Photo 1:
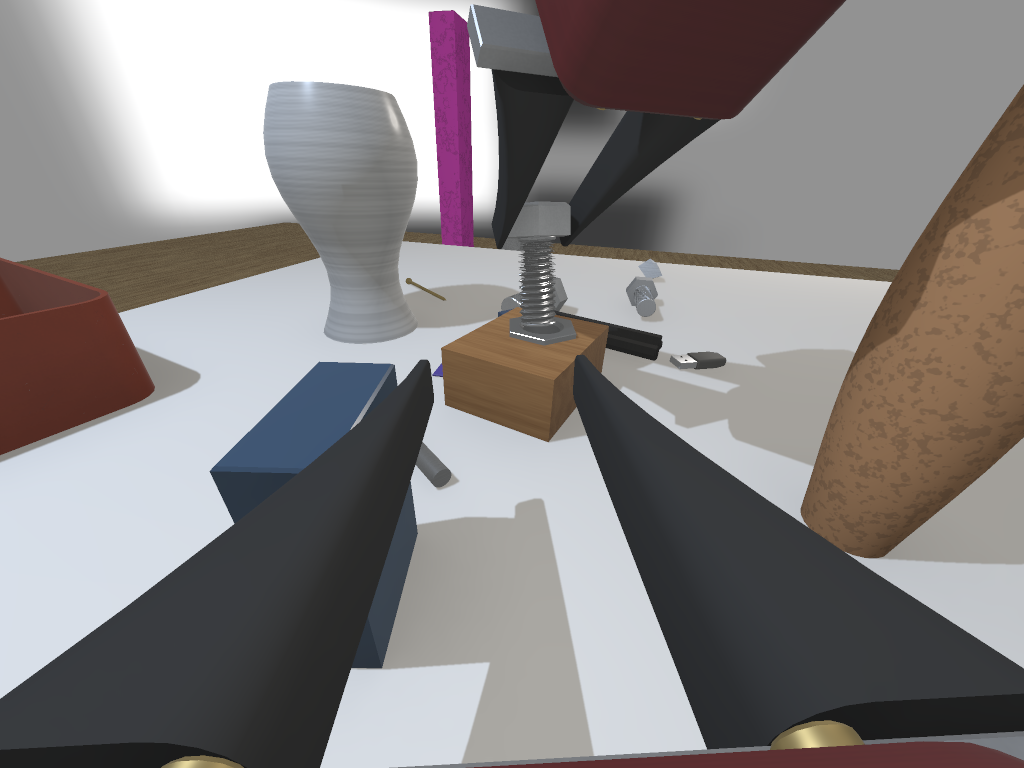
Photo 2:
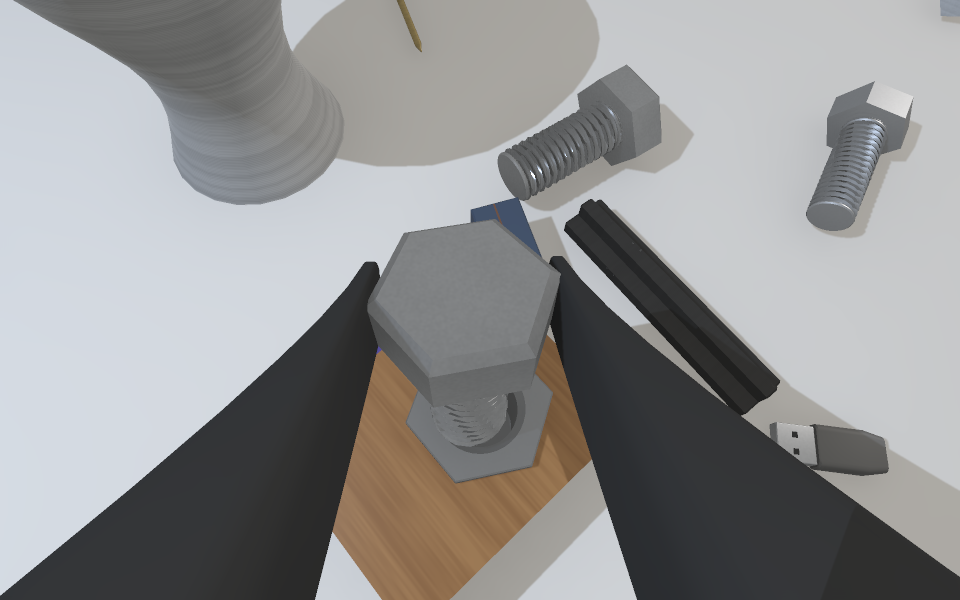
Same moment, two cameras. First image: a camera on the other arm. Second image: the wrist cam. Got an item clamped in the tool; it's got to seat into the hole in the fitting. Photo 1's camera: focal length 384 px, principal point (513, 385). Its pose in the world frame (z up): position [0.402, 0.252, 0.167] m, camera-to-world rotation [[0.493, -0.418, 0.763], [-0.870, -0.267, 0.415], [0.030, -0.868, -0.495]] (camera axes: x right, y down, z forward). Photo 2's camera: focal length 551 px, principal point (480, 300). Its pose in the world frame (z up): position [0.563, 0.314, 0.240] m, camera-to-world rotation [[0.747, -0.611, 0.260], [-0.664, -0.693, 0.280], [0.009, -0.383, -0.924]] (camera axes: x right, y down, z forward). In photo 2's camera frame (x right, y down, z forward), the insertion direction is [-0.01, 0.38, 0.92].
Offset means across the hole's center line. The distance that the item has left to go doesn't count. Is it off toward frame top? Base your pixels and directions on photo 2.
No

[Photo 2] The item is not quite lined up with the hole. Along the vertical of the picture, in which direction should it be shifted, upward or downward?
Upward

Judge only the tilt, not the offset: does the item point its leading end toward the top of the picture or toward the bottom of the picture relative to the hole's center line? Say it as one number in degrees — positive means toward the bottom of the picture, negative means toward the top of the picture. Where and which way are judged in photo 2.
11.0

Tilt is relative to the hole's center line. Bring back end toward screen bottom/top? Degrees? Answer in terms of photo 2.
Toward screen bottom, 11.0°

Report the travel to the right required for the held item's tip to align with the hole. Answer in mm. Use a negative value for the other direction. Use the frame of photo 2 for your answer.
3
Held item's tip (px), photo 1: (537, 323)
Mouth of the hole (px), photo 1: (541, 325)
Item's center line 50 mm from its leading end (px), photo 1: (536, 223)
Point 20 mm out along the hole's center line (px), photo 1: (544, 289)
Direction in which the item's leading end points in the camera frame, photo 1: [0.04, 0.94, 0.33]
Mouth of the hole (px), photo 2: (480, 407)
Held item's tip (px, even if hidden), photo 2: (468, 411)
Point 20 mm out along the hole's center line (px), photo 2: (480, 389)
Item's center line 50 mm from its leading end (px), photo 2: (465, 309)
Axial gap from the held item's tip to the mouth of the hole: 2 mm
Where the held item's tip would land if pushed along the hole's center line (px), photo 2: (469, 412)
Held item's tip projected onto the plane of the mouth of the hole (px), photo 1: (537, 327)
